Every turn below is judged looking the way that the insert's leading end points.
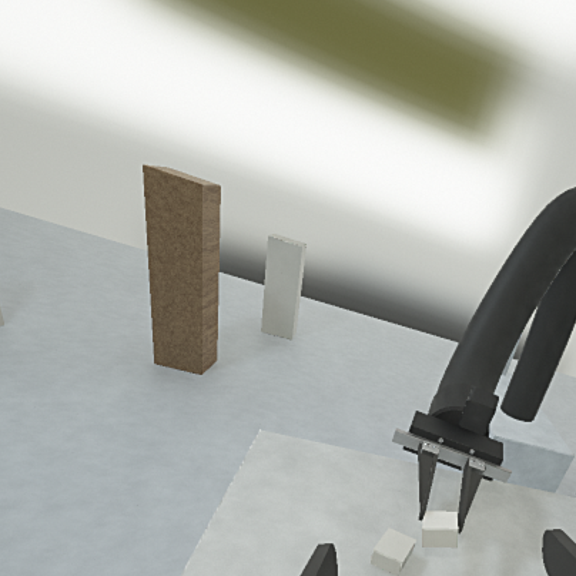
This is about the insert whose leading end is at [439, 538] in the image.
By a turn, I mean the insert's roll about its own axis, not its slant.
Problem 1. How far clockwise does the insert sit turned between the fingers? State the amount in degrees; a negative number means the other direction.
18.9

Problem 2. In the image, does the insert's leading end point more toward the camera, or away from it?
Toward

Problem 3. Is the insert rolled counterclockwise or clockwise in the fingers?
Clockwise
